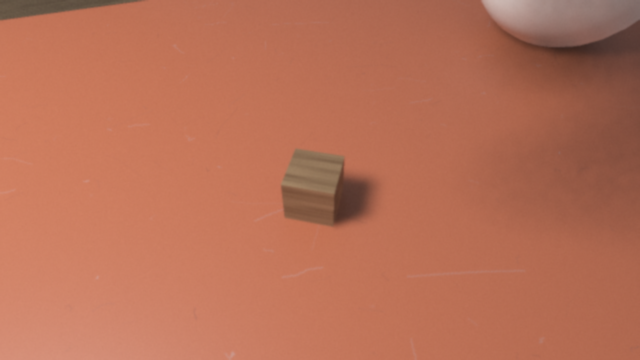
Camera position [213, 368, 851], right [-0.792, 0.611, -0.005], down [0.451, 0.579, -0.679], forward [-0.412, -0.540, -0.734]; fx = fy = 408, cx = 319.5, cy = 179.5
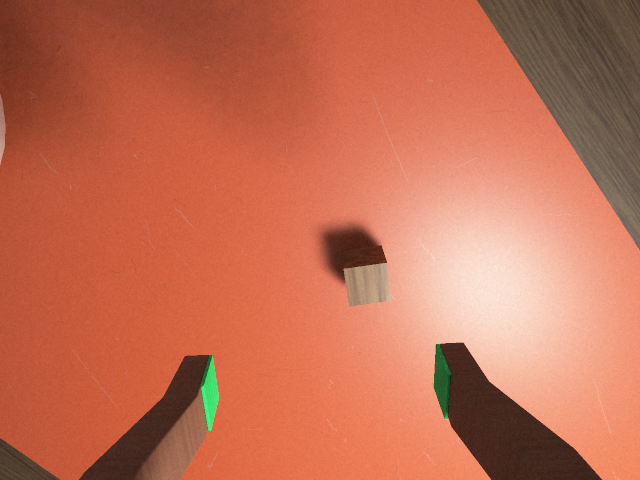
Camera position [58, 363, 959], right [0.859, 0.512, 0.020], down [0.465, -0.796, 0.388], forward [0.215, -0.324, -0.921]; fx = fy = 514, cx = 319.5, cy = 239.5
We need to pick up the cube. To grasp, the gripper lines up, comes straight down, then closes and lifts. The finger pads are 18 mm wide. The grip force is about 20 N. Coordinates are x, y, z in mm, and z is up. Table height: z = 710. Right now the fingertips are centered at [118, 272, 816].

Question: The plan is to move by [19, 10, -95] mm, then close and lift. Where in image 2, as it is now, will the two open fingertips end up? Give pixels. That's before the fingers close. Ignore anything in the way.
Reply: [289, 259] and [434, 252]

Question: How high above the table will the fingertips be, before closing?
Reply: 11 mm

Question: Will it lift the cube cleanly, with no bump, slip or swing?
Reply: Yes
